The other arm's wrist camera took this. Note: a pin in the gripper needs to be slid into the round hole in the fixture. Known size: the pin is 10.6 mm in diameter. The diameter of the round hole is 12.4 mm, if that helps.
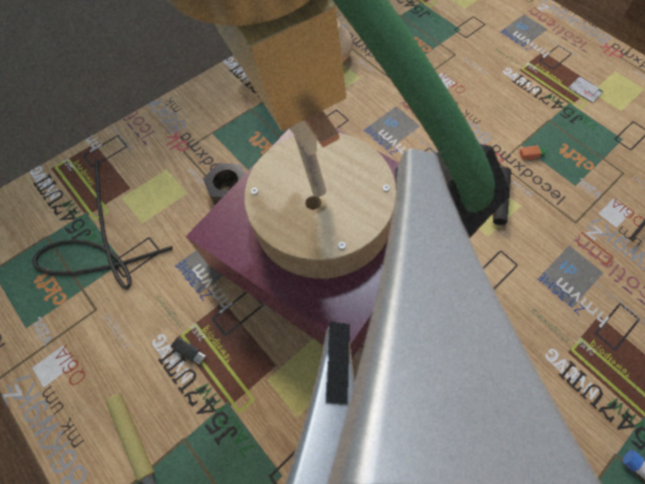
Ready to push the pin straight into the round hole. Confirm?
Not yet. Tilt the pin's top 7° right and 19° to the near side, pivoting on its tip. Move the pin 5.8 mm left and 1.6 mm to the near side. Then push it straight in.
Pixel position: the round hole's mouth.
(313, 202)
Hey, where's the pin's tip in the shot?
(319, 192)
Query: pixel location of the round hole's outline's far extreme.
(312, 195)
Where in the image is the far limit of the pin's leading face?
(319, 187)
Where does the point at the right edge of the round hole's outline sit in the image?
(321, 201)
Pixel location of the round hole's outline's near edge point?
(314, 209)
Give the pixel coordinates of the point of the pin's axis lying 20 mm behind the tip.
(313, 170)
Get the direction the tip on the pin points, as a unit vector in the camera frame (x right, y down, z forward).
[0.15, 0.70, 0.70]
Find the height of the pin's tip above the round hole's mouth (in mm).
10.5
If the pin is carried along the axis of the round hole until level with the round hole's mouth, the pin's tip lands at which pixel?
(320, 199)
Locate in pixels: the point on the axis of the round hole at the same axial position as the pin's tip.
(311, 195)
